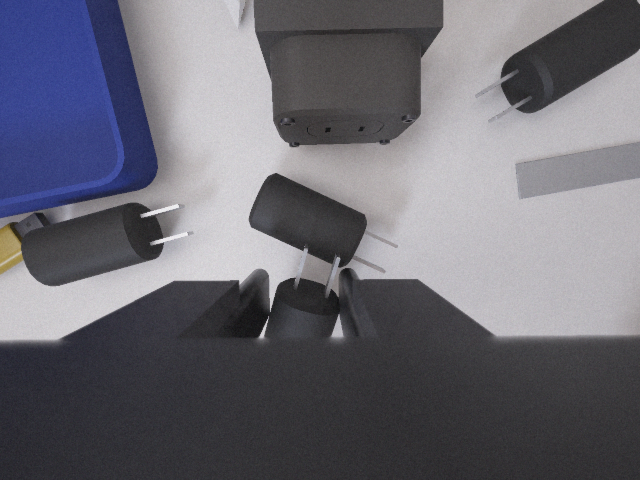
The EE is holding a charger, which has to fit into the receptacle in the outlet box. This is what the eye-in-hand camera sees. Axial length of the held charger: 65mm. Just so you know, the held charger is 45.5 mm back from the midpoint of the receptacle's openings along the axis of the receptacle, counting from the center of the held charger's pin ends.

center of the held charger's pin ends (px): (322, 250)
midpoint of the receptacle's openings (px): (344, 129)
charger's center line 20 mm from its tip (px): (309, 296)
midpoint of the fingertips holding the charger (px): (304, 293)
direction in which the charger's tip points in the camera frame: [0.27, -0.93, -0.26]
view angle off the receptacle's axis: 75°
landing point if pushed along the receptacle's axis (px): (318, 129)
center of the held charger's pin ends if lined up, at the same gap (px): (347, 249)
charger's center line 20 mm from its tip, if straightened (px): (324, 301)
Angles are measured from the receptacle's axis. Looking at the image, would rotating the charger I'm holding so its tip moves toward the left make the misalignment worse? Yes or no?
No
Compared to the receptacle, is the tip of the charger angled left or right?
Right.
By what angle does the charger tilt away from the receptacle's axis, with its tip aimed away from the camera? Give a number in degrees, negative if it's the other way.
-10
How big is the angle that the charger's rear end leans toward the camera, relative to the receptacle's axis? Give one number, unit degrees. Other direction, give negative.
-10
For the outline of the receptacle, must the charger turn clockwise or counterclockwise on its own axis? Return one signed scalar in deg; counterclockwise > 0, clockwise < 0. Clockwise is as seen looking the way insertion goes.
-1
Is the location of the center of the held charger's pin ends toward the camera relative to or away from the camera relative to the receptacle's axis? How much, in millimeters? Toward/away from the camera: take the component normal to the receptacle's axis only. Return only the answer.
1.7 mm toward
